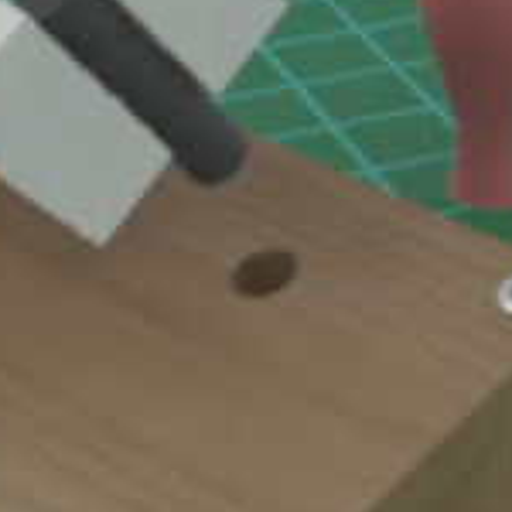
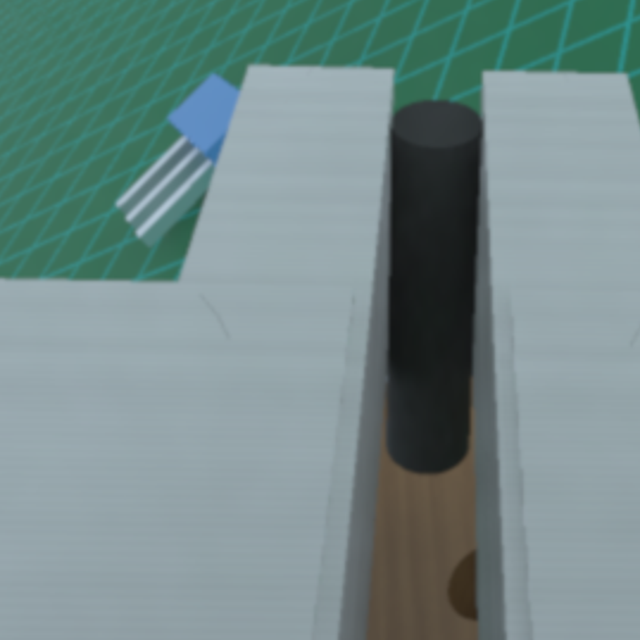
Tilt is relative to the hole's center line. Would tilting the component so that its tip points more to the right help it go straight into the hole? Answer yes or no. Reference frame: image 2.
yes
